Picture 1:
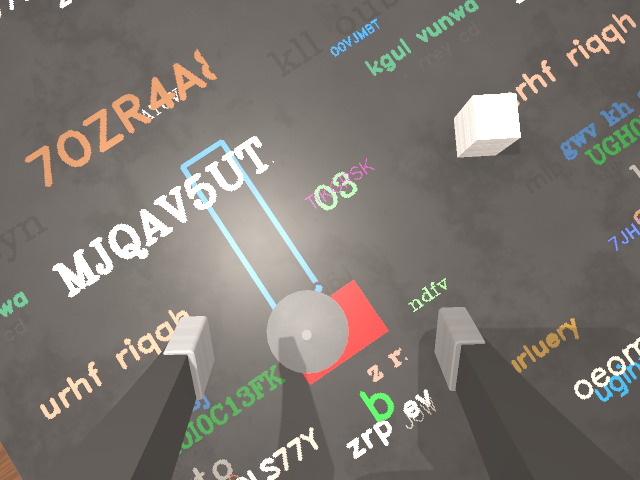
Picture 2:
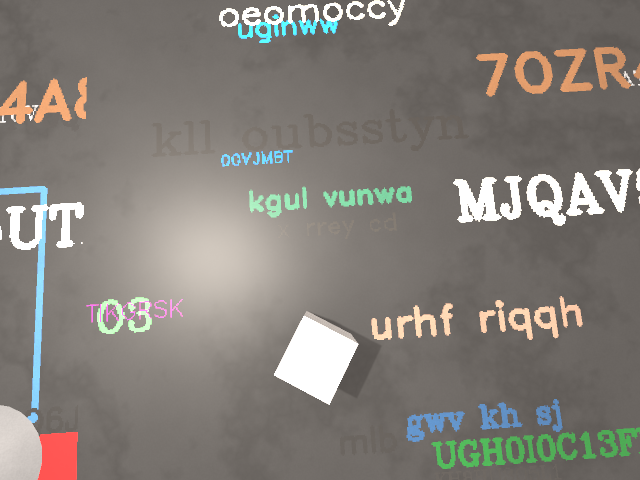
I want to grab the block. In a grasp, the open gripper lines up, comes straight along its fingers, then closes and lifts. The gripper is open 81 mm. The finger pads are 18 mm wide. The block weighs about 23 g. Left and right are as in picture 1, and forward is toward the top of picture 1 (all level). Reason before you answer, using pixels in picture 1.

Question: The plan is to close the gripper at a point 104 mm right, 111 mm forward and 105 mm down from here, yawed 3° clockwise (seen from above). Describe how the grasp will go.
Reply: Open fingertips: (423, 134) and (551, 135)
Their height above the table: 18 mm
Way in: clear.
The fingers overlap it by 20 mm from their tips.
Width at the pads: 26 mm
Once gripped, the pads press on it head-on.
Weight: about 23 g
Center of mass: (484, 127)
The pads can hold that.
Answer: It's held firmly, and lifts cleanly.
